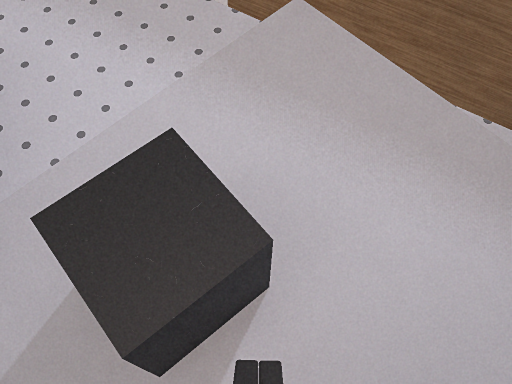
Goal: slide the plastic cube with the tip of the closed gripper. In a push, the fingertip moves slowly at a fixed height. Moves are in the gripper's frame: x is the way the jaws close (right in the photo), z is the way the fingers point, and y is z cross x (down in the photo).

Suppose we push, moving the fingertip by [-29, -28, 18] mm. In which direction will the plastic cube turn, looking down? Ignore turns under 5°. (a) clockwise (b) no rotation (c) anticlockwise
b

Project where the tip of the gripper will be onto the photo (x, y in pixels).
[189, 288]
